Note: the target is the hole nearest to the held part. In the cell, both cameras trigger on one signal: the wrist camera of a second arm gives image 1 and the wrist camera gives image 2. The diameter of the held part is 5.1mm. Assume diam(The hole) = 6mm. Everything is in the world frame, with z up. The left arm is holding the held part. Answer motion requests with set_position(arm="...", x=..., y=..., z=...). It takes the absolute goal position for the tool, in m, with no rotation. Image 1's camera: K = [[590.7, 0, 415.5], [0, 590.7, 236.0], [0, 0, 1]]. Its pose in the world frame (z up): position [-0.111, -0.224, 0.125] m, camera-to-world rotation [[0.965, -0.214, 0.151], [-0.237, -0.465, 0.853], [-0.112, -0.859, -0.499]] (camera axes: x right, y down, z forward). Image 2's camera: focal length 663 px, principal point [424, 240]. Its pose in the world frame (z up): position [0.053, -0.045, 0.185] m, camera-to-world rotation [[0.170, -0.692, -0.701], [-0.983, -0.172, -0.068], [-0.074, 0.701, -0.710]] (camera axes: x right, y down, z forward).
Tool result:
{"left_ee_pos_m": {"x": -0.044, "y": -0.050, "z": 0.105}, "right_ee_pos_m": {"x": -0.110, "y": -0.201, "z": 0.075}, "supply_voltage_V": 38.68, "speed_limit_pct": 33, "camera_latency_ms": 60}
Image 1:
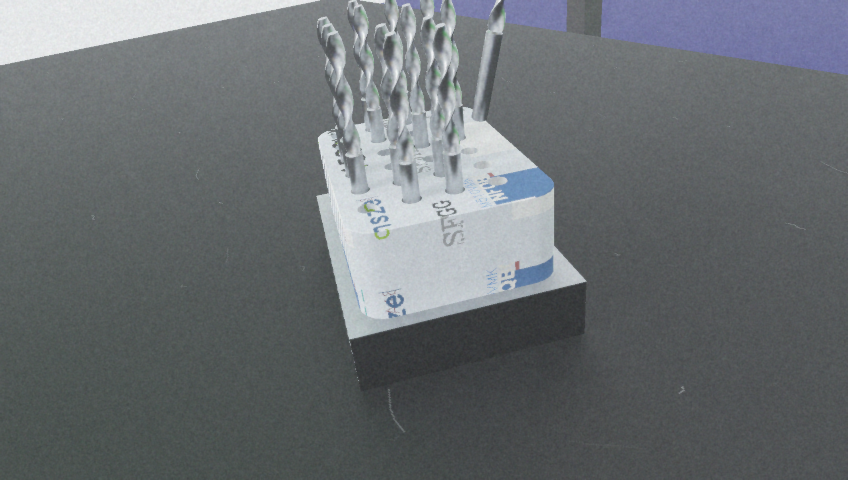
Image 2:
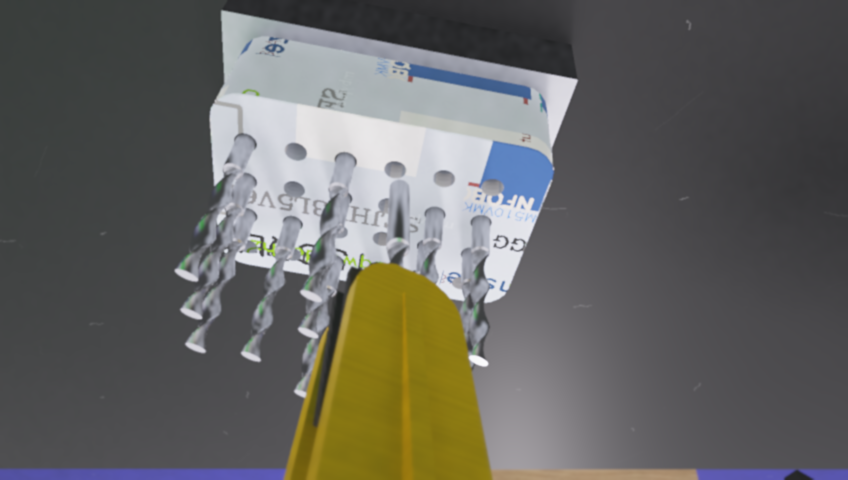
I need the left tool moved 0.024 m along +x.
set_position(arm="left", x=-0.020, y=-0.050, z=0.105)
